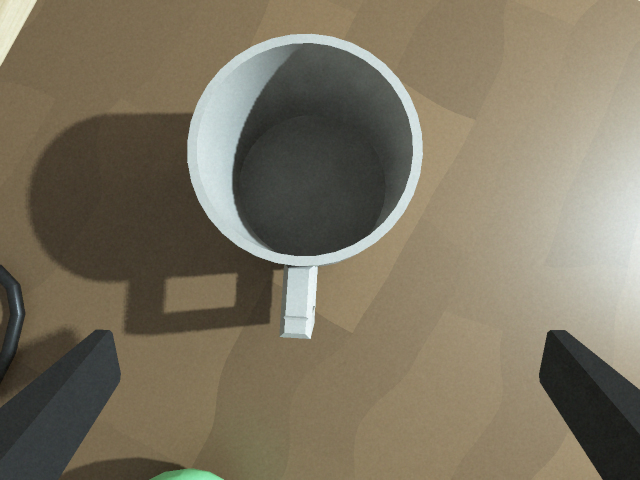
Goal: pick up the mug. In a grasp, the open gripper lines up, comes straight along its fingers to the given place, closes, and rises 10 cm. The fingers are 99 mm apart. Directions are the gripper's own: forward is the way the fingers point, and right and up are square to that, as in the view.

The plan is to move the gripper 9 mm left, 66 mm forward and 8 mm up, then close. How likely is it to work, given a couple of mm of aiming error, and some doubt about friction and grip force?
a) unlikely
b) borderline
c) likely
a

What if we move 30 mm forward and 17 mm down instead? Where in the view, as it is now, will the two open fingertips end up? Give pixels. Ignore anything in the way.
(167, 342) and (490, 342)

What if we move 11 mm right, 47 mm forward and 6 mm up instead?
(209, 251) and (515, 250)

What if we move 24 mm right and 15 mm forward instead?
(229, 319) and (608, 319)

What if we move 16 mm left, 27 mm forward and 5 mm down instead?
(104, 312) and (442, 311)
